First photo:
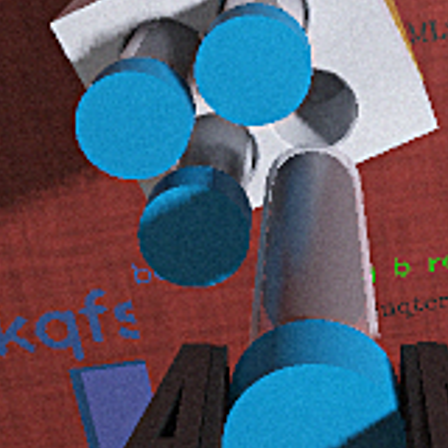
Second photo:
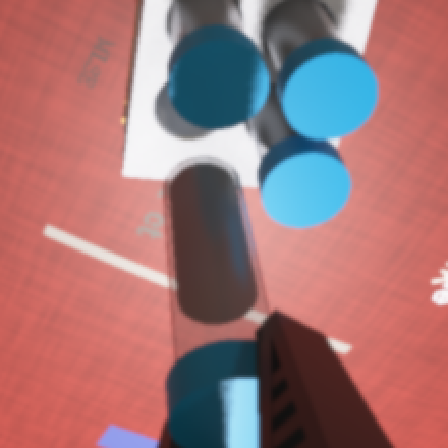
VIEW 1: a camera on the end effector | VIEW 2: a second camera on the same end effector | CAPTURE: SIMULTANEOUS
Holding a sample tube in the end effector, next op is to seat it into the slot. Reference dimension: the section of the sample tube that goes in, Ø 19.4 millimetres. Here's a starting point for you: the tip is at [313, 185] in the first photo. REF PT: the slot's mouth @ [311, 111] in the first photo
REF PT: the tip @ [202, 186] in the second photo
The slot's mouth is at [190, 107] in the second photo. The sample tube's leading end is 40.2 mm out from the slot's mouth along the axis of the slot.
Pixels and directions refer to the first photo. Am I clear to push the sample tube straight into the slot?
Yes. It's lined up and straight, so push it straight in.

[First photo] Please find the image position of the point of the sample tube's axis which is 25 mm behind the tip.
[313, 250]

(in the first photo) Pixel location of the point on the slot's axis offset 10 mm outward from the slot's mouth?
[311, 127]

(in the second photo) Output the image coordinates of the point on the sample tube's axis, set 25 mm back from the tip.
[211, 251]

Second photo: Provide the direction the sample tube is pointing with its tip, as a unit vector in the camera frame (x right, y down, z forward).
[-0.11, -0.42, 0.90]

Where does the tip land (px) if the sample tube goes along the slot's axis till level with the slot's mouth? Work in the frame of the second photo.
[191, 108]

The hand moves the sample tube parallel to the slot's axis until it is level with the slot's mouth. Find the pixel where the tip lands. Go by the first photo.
[312, 109]
